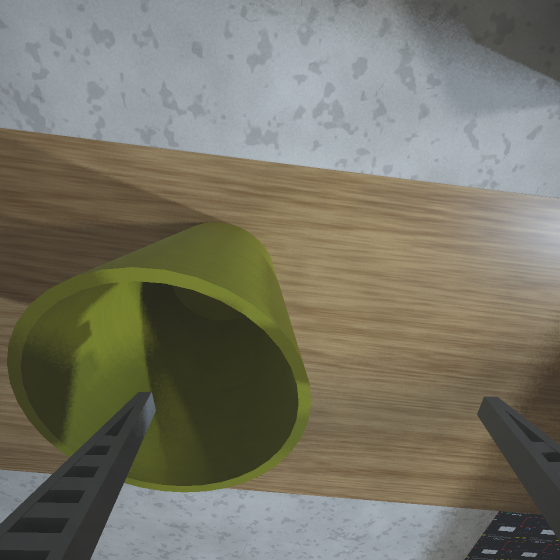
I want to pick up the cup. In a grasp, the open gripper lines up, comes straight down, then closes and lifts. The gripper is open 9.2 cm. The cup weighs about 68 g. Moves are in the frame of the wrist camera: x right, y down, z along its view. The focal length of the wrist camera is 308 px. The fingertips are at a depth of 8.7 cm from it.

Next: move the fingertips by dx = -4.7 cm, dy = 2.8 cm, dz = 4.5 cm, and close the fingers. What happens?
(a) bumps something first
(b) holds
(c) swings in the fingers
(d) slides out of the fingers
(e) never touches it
d

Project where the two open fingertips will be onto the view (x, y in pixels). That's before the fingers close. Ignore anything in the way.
[87, 424] and [301, 427]
